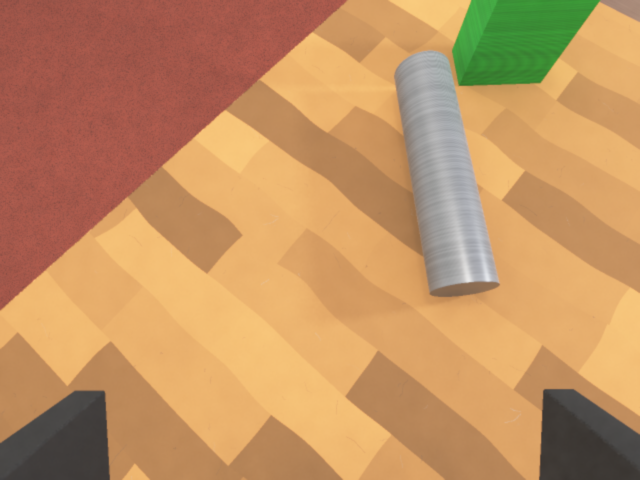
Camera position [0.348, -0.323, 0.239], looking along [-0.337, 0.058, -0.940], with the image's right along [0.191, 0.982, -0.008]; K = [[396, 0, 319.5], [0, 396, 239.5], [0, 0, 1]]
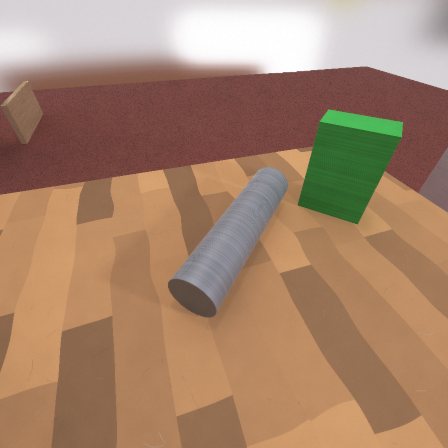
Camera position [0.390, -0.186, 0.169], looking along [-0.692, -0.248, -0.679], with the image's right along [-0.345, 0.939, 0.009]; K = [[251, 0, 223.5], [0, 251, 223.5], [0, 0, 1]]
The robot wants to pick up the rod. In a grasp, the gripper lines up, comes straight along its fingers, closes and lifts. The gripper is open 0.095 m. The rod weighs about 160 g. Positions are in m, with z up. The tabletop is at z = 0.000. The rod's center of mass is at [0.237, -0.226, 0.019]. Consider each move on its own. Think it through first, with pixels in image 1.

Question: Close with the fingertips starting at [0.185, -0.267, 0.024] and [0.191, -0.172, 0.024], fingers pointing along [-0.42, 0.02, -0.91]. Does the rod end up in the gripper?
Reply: Open fingertips: [358, 108] and [498, 91]
Their height above the table: 0.024 m
Way in: clear.
The fingers overlap it by 0.021 m from their tips.
Width at the pads: 0.037 m
Once gripped, the pads press on it about 5° from head-on.
Weight: about 160 g
Center of mass: [440, 169]
The pads can hold that.
Answer: Yes.

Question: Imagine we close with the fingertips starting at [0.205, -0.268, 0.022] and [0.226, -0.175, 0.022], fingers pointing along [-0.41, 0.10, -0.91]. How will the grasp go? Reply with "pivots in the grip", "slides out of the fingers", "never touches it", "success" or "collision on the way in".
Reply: Open fingertips: [364, 134] and [512, 138]
Their height above the table: 0.022 m
Way in: clear.
The fingers overlap it by 0.023 m from their tips.
Width at the pads: 0.038 m
Once gripped, the pads press on it about 10° from head-on.
Weight: about 160 g
Center of mass: [440, 169]
The pads can hold that.
Answer: success

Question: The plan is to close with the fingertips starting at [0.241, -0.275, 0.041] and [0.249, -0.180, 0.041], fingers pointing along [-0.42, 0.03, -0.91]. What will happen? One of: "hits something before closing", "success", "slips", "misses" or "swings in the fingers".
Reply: Open fingertips: [369, 170] and [533, 153]
Their height above the table: 0.041 m
Way in: clear.
The fingers overlap it by 0.002 m from their tips.
They meet a corner or a slope.
That's too steep for friction to hold.
Answer: slips

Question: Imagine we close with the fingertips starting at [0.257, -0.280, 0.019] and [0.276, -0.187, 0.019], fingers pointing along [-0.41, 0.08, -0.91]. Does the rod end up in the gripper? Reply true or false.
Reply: Open fingertips: [363, 213] and [521, 212]
Their height above the table: 0.019 m
Way in: clear.
The fingers overlap it by 0.026 m from their tips.
Width at the pads: 0.037 m
Once gripped, the pads press on it head-on.
Weight: about 160 g
Center of mass: [440, 169]
The pads can hold that.
Answer: true

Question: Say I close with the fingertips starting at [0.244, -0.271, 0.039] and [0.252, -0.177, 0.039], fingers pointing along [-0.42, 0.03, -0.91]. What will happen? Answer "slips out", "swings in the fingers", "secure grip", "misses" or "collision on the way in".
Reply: Open fingertips: [376, 175] and [538, 158]
Their height above the table: 0.039 m
Way in: clear.
The fingers overlap it by 0.004 m from their tips.
They meet a corner or a slope.
That's too steep for friction to hold.
Answer: slips out

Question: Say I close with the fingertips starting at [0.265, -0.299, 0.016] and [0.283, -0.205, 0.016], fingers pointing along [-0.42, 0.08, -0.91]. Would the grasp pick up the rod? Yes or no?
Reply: Open fingertips: [336, 232] and [494, 232]
Their height above the table: 0.016 m
Way in: clear.
The fingers overlap it by 0.029 m from their tips.
Width at the pads: 0.037 m
Once gripped, the pads press on it head-on.
Weight: about 160 g
Center of mass: [440, 169]
The pads can hold that.
Answer: Yes
